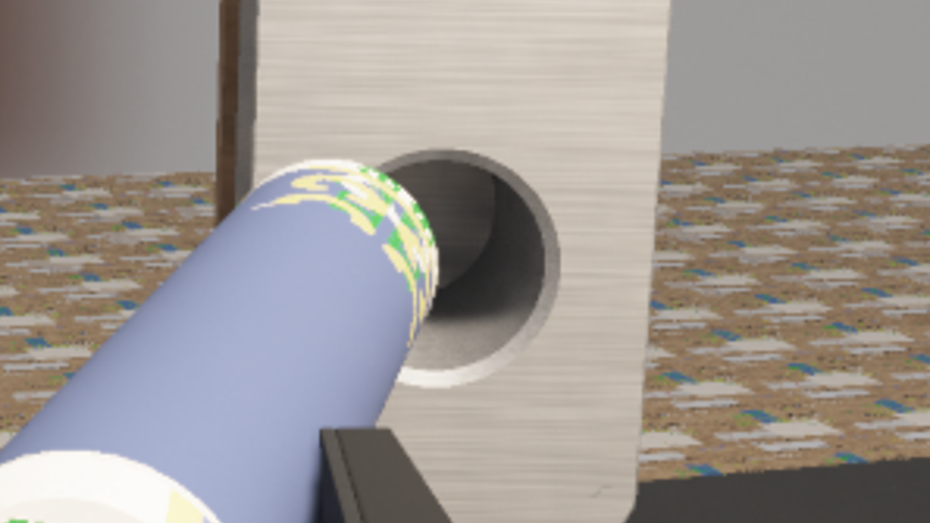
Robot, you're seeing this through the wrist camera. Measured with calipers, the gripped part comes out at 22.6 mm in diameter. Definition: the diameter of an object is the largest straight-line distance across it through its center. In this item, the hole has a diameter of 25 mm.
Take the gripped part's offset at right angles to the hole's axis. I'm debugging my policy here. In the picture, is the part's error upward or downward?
Upward
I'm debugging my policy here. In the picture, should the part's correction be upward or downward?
Downward
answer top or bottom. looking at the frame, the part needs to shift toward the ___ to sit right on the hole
bottom
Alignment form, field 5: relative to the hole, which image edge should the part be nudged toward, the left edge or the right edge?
Right edge
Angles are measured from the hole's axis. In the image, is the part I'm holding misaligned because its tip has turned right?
Yes
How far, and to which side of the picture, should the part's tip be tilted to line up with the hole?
13° to the left
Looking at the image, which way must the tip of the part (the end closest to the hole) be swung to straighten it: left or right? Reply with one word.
left
